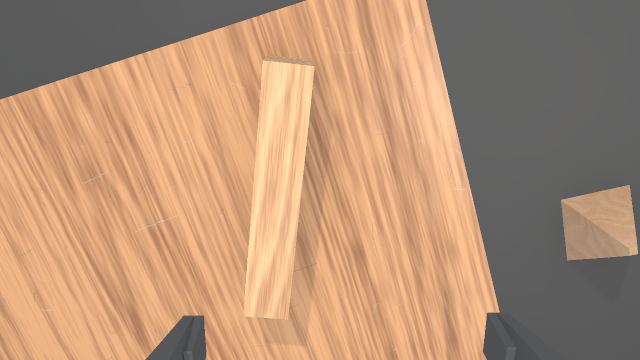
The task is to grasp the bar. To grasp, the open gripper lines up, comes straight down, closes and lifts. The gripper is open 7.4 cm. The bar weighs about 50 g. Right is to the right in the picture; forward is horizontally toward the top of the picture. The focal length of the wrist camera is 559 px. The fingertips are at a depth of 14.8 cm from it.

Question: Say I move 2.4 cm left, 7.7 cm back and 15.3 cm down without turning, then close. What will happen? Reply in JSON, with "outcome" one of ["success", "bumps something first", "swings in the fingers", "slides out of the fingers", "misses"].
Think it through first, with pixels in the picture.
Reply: Open fingertips: (218, 298) and (349, 297)
Their height above the table: 0.4 cm
Way in: clear.
The fingers overlap it by 2.3 cm from their tips.
Width at the pads: 2.2 cm
Once gripped, the pads press on it head-on.
Weight: about 50 g
Center of mass: (277, 191), 6.6 cm horizontally from the middle of where it's gripped
The pads can hold that.
Answer: {"outcome": "success"}

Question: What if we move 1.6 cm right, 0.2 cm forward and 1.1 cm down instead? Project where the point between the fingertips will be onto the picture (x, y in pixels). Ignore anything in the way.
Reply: (399, 305)

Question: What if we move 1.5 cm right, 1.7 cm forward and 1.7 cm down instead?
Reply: (396, 248)

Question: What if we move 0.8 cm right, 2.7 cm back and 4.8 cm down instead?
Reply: (358, 321)

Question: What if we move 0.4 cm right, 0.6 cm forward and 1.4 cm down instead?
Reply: (356, 288)

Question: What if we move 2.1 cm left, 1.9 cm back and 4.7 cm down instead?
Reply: (277, 305)

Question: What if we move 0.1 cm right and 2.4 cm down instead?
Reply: (342, 288)
